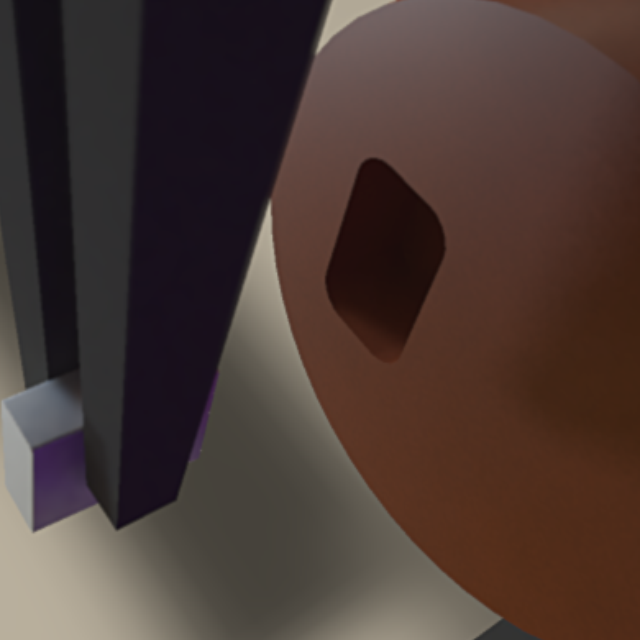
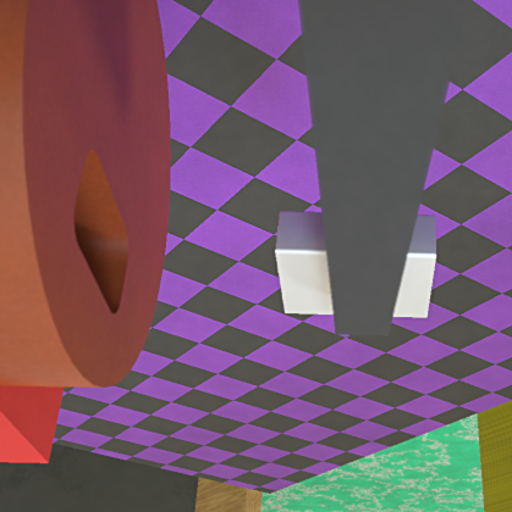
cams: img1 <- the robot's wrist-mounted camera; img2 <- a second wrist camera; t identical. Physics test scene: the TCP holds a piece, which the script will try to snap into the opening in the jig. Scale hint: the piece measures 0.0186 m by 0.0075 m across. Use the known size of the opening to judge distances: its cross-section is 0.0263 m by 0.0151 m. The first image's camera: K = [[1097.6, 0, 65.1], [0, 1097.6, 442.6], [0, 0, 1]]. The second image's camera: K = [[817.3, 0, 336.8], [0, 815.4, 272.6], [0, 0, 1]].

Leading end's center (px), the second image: [282, 264]
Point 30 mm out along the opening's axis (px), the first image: [162, 368]
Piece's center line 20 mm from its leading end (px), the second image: [412, 268]
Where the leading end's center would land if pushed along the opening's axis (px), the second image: [117, 261]
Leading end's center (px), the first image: [192, 394]

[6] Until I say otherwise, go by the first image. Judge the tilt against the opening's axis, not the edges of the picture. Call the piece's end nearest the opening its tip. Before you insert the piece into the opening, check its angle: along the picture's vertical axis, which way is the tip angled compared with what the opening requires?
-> Down

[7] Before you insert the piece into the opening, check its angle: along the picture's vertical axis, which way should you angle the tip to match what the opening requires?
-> Up
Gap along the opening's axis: 26 mm
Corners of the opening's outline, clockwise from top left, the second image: [90, 136], [131, 242], [116, 324], [69, 227]

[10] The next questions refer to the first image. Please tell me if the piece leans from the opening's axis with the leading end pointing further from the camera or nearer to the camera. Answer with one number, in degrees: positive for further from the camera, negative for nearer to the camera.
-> 0.4
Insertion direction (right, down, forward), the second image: [-1.00, -0.02, 0.01]
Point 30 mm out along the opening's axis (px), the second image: [309, 239]
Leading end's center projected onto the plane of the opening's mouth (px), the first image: [366, 310]
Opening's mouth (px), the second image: [104, 236]
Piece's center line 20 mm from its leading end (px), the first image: [40, 460]

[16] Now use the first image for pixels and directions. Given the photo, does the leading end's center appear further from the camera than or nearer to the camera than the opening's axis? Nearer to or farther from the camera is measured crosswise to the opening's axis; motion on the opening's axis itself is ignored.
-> Further

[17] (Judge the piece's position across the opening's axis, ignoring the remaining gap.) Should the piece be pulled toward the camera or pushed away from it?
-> pulled
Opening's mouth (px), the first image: [379, 266]
